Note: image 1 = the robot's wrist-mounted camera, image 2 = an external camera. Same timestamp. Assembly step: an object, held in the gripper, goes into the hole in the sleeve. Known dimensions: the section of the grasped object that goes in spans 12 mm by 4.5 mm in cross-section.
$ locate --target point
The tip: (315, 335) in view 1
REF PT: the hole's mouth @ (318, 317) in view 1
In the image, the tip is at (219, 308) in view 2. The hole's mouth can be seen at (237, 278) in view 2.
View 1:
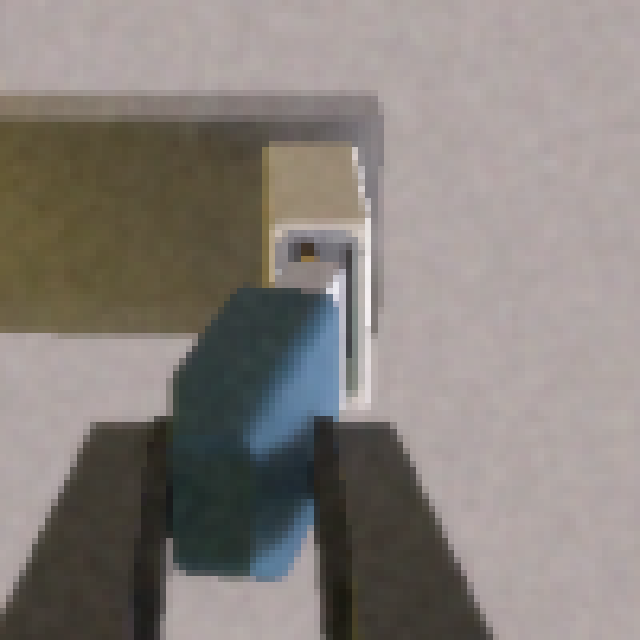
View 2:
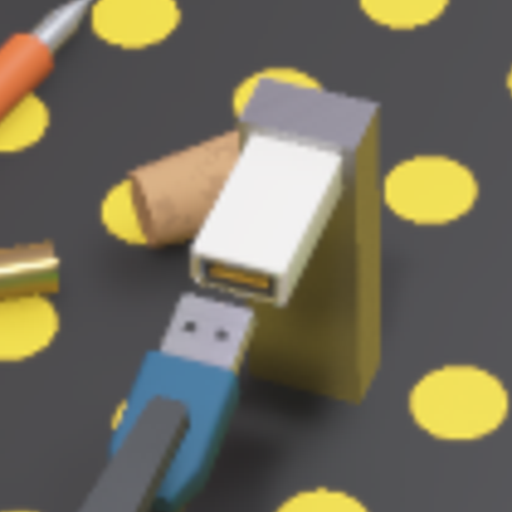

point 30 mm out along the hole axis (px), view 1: (331, 446)
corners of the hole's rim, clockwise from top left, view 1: (286, 241), (352, 241), (349, 391), (285, 391)
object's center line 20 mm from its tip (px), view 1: (262, 422)
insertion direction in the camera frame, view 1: [-0.03, -0.32, 0.95]
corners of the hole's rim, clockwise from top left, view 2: (200, 257), (274, 276), (275, 298), (201, 279)
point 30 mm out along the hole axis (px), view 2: (169, 411)
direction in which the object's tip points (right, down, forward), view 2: [0.33, -0.82, 0.46]
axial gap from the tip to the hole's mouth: 6.7 mm
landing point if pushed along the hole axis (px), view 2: (234, 279)
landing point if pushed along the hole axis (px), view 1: (312, 310)
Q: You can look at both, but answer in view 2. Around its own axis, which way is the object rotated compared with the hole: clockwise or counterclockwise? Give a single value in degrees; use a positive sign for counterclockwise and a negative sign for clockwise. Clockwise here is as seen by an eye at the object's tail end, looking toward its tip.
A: 0
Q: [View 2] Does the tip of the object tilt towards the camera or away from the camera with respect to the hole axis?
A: towards
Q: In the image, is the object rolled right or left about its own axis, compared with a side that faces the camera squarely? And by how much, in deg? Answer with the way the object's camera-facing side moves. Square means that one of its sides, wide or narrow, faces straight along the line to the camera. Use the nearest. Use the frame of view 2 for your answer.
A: 17° left
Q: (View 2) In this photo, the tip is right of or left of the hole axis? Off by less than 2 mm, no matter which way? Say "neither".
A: neither
